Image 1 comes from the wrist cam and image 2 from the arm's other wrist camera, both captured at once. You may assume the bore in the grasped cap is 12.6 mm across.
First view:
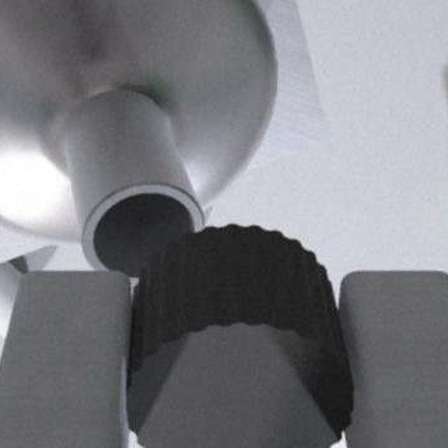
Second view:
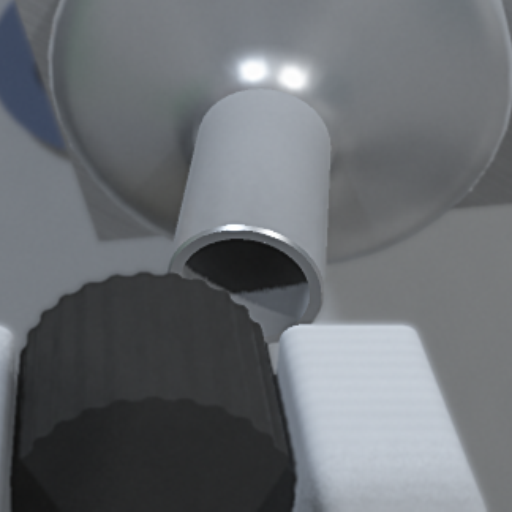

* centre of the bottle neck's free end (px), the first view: [144, 236]
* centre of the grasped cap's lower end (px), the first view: [232, 303]
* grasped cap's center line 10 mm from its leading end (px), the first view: [238, 395]
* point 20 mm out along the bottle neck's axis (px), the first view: [188, 391]
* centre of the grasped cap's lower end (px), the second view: [144, 370]
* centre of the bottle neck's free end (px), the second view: [243, 289]
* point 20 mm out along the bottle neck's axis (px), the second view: [214, 508]
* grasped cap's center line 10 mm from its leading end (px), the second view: [151, 486]
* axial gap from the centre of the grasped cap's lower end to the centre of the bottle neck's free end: 0.0104 m
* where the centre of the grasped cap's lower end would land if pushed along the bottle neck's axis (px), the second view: [166, 272]
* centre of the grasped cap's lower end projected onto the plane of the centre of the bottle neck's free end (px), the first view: [205, 233]

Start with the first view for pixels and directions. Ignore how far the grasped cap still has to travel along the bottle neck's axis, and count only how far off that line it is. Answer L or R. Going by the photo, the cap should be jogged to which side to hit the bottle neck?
L

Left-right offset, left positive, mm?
-5.7 mm

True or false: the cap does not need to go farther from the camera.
True

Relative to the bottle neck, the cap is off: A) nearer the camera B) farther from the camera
B

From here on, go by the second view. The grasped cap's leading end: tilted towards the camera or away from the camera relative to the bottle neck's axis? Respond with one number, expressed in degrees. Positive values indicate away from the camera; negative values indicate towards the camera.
4

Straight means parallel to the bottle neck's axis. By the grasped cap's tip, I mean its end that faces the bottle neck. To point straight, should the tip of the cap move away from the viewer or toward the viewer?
toward
